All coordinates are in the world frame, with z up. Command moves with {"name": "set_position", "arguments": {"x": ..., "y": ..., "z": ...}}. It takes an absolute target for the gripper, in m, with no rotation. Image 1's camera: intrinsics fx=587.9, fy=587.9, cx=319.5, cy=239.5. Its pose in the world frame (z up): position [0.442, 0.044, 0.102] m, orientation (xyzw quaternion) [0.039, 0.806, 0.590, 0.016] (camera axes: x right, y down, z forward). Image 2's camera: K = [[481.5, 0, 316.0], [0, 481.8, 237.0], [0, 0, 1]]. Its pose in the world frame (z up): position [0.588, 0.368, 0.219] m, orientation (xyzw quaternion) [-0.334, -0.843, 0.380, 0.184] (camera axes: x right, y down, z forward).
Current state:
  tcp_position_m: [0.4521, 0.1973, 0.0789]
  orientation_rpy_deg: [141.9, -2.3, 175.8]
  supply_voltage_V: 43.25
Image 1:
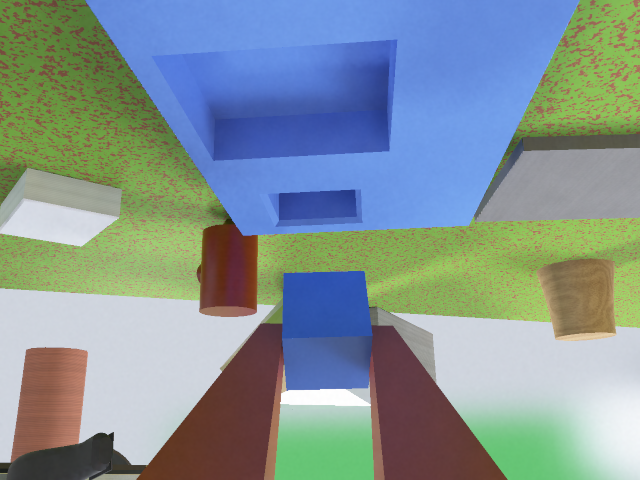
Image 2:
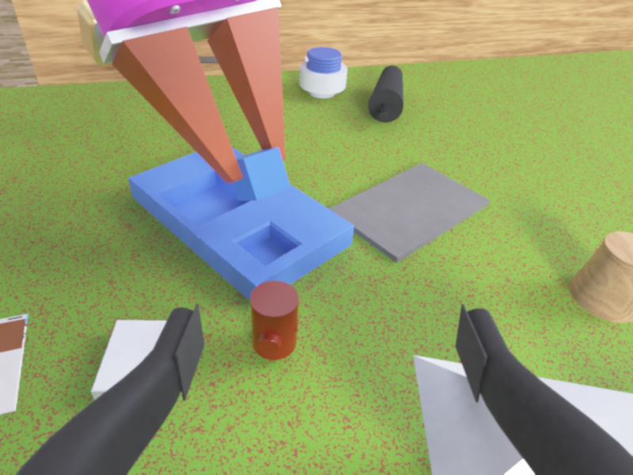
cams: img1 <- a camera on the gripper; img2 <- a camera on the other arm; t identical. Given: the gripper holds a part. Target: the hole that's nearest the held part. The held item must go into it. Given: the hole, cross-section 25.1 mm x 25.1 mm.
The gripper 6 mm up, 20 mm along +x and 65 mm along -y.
{"name": "set_position", "arguments": {"x": 0.4721, "y": 0.1323, "z": 0.0849}}
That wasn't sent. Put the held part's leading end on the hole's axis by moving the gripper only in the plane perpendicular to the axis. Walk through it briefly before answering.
Now at [0.4521, 0.1973, 0.0789]
Move by [0.0028, 0.0058, 0.0000]
x: 0.4521 + 0.0028 = 0.4549
y: 0.1973 + 0.0058 = 0.2031
z: 0.0789 + 0.0000 = 0.0789
So: {"name": "set_position", "arguments": {"x": 0.4549, "y": 0.2031, "z": 0.0789}}
